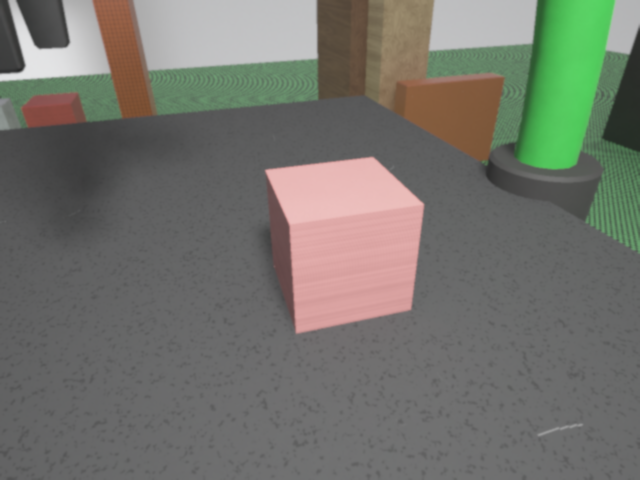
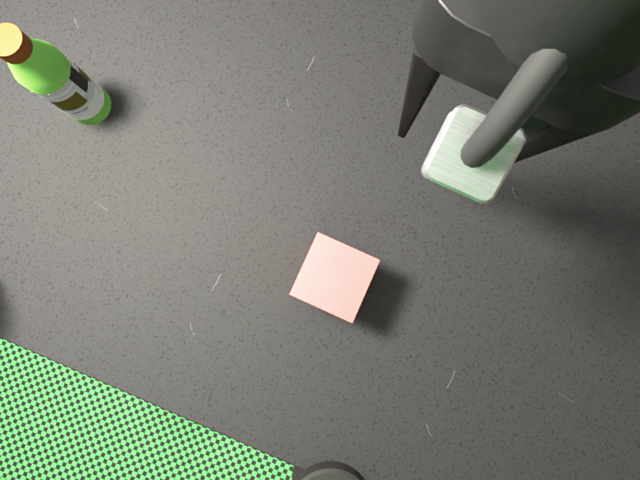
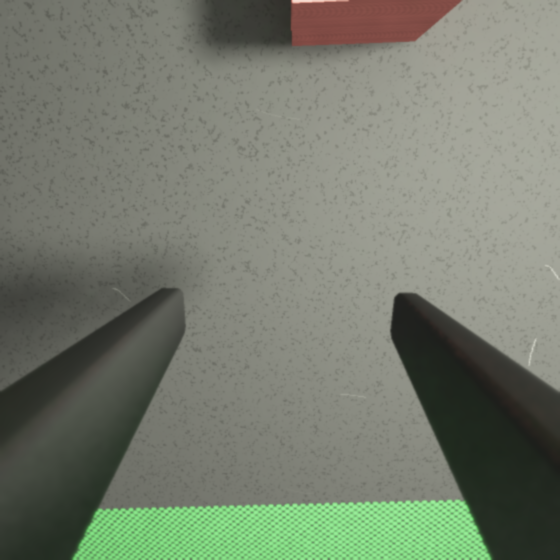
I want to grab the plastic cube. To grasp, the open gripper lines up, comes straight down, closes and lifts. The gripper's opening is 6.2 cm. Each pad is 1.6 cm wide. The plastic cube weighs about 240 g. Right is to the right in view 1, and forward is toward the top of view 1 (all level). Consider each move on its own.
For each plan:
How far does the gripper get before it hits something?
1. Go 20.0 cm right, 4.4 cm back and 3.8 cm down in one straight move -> All the way
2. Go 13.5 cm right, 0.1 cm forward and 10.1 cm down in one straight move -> About 11.8 cm
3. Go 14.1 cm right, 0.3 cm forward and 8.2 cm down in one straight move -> About 12.7 cm
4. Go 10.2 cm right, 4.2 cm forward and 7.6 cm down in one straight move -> About 11.3 cm
